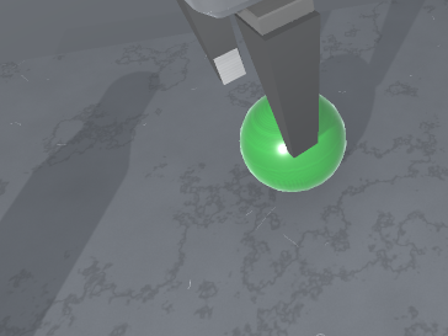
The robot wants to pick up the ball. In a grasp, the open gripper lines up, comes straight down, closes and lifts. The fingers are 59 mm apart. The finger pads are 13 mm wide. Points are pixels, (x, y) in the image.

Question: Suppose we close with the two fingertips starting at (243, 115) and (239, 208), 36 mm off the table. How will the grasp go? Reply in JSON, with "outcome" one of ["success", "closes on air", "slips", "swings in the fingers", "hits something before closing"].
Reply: {"outcome": "hits something before closing"}
